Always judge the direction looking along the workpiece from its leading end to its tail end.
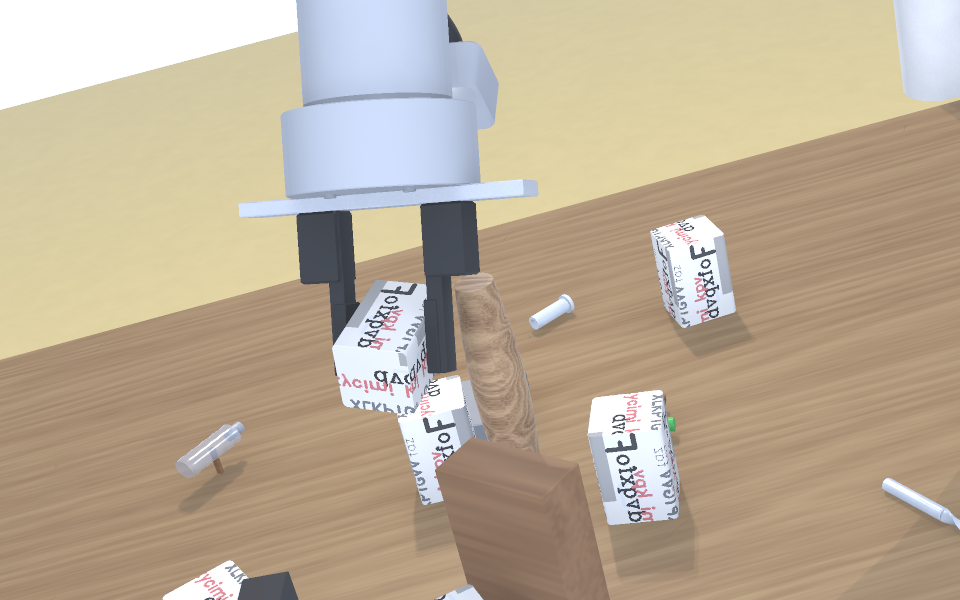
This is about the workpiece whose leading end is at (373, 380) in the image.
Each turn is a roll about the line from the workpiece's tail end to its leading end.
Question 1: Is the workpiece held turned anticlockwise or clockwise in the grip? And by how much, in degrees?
9.1° clockwise
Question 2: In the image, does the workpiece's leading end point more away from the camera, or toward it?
Toward
